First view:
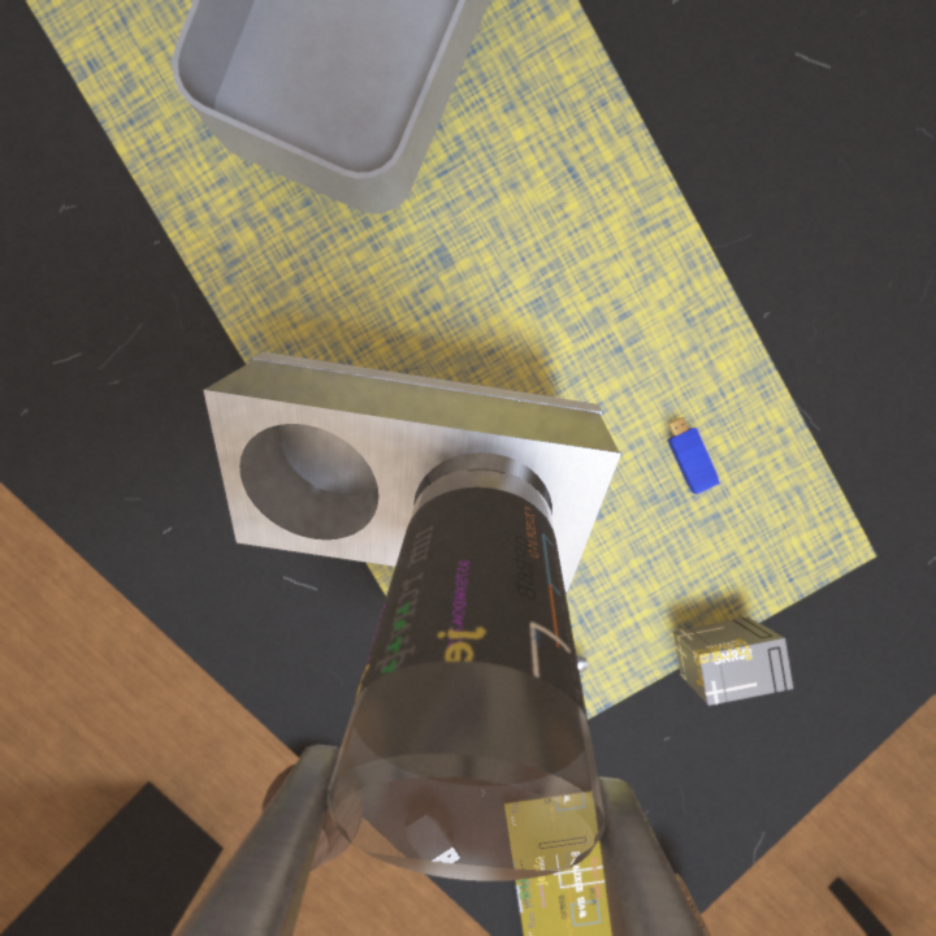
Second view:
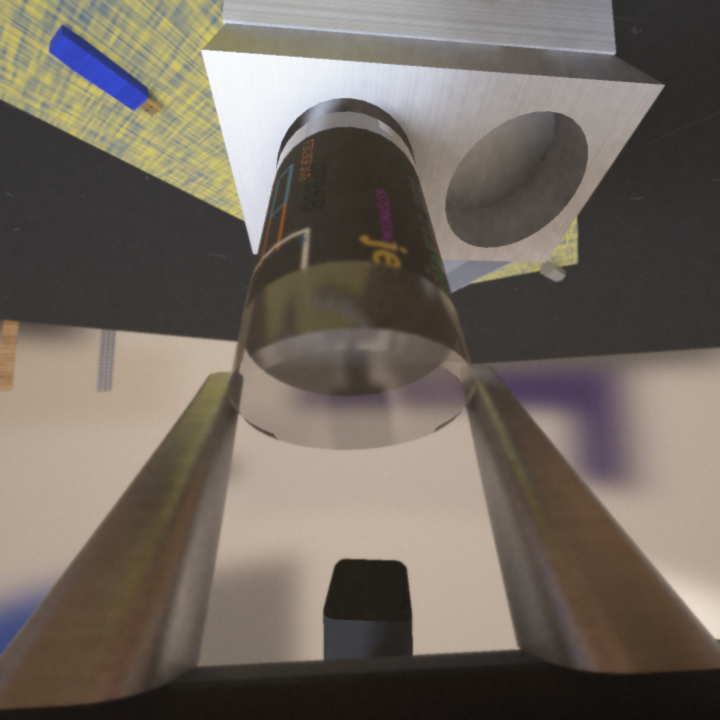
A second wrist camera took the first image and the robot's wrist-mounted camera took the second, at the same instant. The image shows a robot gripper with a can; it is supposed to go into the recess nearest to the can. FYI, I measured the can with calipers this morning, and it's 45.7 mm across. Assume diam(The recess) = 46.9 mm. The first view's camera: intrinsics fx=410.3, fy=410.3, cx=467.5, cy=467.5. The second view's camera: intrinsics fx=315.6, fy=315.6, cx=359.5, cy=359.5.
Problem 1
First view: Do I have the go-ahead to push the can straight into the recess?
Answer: Yes. It's lined up and straight, so push it straight in.
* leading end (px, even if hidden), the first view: (481, 524)
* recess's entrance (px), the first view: (482, 513)
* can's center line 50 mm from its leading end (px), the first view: (472, 668)
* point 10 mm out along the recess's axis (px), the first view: (481, 532)
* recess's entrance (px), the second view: (346, 183)
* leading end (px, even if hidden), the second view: (347, 193)
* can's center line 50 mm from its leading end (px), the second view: (350, 303)
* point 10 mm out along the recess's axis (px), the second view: (347, 199)
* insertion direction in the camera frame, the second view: [-0.04, -0.83, 0.56]
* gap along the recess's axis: 6.2 mm
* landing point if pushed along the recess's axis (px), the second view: (346, 183)
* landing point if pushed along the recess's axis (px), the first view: (482, 513)
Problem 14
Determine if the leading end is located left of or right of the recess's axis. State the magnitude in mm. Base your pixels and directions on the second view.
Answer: 0.0 mm
